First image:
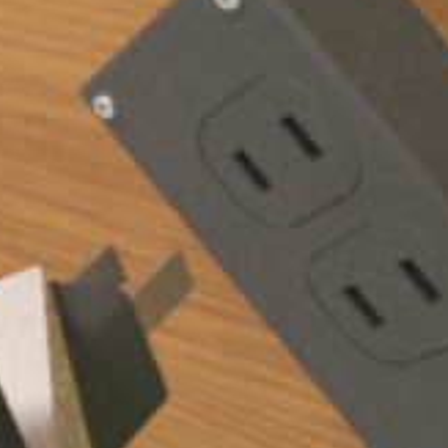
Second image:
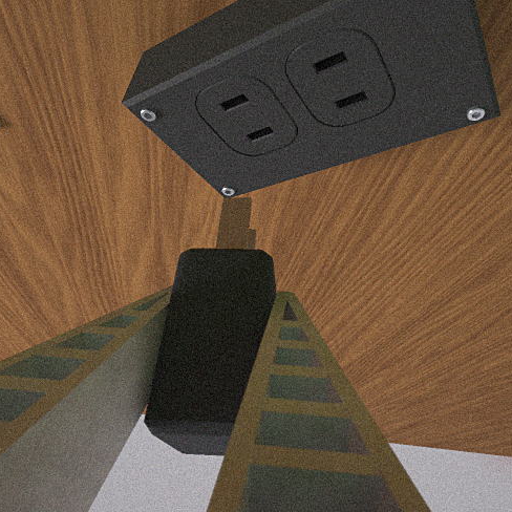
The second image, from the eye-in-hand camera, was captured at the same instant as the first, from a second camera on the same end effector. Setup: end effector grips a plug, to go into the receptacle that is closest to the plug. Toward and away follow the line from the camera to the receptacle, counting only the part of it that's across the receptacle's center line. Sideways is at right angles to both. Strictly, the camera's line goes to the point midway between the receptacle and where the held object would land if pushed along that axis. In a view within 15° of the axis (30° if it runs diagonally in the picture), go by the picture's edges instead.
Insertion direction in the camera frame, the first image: [0.65, -0.47, 0.60]
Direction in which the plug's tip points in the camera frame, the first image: [0.63, -0.49, 0.60]
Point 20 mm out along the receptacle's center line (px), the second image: (237, 176)
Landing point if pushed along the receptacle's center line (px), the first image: (259, 163)
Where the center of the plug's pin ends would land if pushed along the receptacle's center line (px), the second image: (254, 129)
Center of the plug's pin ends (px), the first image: (150, 262)
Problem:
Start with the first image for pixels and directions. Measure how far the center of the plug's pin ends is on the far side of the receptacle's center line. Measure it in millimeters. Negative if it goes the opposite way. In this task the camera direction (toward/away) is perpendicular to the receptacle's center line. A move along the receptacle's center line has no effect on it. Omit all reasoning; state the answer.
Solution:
3.8
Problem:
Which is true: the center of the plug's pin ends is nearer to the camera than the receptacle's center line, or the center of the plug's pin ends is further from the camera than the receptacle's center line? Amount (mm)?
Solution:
Further, 3.8 mm
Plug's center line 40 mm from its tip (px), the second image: (218, 395)
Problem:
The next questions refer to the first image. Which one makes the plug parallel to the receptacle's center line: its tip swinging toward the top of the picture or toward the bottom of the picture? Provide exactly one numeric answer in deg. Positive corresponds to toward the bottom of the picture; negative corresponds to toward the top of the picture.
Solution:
2
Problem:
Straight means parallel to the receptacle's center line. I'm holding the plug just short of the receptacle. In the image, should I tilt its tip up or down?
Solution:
Down
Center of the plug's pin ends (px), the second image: (241, 214)
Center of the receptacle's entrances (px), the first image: (275, 155)
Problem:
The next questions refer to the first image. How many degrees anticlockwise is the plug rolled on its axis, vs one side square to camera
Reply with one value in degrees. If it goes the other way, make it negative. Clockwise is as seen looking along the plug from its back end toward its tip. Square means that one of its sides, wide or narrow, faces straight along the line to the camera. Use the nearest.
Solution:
-35
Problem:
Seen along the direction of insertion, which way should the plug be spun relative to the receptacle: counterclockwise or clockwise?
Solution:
It should be spun counterclockwise.
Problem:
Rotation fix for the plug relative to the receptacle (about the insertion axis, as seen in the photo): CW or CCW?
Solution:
CCW
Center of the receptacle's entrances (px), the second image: (247, 119)
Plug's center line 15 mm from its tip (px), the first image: (87, 325)
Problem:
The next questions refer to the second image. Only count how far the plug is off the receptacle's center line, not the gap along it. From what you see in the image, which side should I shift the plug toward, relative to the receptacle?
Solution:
The left
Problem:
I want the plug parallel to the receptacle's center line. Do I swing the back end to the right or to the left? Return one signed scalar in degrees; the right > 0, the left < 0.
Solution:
-1
